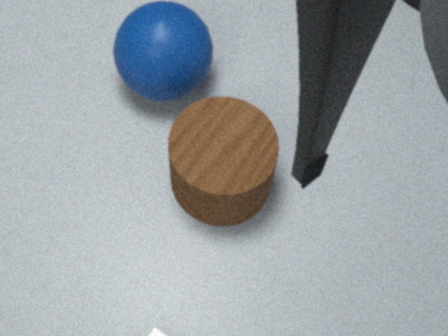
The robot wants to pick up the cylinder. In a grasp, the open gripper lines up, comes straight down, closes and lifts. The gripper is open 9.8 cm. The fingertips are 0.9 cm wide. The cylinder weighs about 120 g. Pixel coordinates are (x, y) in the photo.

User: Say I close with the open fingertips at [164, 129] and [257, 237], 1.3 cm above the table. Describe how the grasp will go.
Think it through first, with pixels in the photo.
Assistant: Way in: clear.
The fingers overlap it by 3.7 cm from their tips.
Width at the pads: 6.6 cm
Once gripped, the pads press on it about 10° from head-on.
Weight: about 120 g
Center of mass: [221, 161], 1.2 cm horizontally from the middle of where it's gripped
The pads can hold that.
Answer: It's held firmly, and lifts cleanly.
